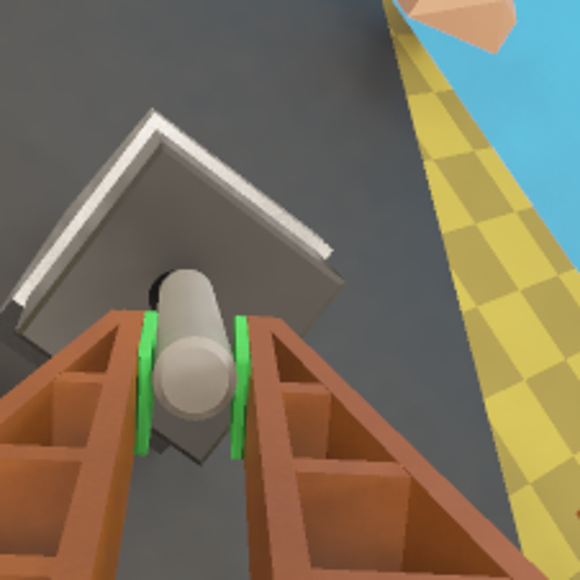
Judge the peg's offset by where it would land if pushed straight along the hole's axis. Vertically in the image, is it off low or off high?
High
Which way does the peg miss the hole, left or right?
right
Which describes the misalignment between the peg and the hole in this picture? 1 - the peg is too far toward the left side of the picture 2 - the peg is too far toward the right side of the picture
2
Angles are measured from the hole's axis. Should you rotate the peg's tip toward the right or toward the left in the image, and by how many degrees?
Toward the left, 2.5°
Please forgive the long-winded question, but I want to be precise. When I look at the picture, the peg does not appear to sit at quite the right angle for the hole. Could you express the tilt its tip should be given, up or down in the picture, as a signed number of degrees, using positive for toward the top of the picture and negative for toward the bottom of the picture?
+5.2°
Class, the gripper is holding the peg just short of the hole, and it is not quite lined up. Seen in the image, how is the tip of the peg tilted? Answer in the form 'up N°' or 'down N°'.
down 5.2°
